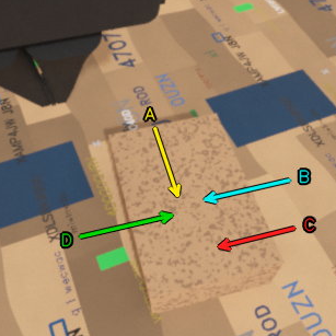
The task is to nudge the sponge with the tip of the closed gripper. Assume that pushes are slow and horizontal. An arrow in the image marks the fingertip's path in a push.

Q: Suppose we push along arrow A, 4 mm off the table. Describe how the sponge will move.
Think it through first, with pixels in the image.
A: The push goes from [154, 128] to [177, 195].
In the image, it goes mostly down.
The center of mass is at [186, 207]. Projected to the push's height, it's at [185, 216].
The push's line passes through the center of mass.
Pushing down, through the center of mass, slides it with almost no turn.
Answer: It slides along with almost no turn.
